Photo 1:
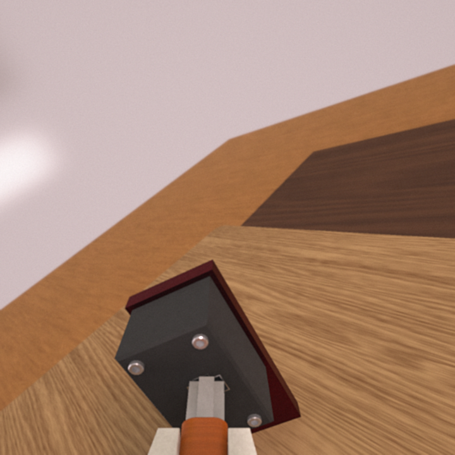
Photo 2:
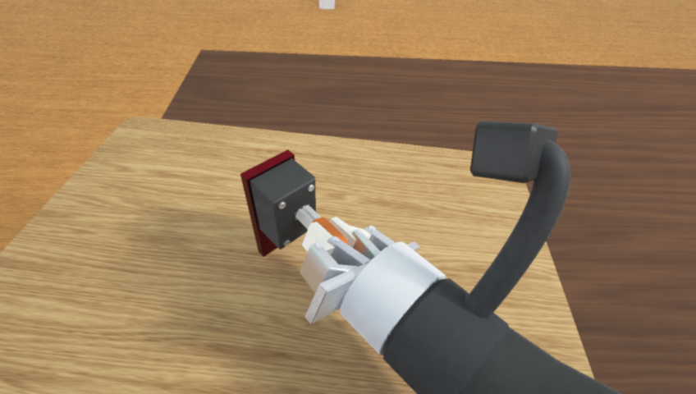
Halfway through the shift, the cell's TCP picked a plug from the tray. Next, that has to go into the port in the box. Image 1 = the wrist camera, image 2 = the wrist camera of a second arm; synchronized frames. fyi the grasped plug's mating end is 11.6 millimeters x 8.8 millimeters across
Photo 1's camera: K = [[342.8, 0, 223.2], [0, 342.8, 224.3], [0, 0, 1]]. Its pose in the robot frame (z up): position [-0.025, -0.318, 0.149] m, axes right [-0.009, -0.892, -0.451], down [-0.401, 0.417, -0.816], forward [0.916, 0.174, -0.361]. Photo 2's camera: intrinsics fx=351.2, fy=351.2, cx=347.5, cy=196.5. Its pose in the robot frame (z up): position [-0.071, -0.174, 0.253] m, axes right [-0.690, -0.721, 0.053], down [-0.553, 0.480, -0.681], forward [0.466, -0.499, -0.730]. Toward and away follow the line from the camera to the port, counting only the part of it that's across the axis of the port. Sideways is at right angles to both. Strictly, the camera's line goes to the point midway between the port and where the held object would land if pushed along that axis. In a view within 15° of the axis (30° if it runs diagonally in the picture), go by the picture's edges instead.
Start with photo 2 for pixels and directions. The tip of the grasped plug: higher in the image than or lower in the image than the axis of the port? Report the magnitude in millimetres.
Higher, 0.4 mm
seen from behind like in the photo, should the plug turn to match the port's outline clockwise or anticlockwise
anticlockwise
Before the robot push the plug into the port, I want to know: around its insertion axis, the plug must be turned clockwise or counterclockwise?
Counterclockwise
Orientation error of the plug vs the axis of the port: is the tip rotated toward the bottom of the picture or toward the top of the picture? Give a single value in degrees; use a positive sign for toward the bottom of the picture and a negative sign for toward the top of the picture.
-3
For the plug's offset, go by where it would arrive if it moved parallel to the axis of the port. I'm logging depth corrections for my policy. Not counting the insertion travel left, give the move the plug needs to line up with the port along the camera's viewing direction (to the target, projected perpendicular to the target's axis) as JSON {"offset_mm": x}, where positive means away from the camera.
{"offset_mm": 0.9}
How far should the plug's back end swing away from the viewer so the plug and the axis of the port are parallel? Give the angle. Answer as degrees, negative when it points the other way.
-2
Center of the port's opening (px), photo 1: [208, 388]
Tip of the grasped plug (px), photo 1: [207, 387]
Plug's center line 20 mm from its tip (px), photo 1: [204, 447]
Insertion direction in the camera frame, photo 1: [-0.01, -0.40, 0.92]
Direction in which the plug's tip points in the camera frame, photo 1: [0.00, -0.45, 0.89]
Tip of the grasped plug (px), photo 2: [302, 211]
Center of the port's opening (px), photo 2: [302, 212]
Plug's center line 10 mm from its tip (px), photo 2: [311, 220]
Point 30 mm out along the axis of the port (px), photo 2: [330, 237]
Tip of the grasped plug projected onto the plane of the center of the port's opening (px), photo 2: [302, 211]
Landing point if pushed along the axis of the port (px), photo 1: [207, 386]
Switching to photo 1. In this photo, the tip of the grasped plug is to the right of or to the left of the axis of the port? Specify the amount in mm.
Left, 0.5 mm
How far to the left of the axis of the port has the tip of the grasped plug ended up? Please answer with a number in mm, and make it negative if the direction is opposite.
0.5
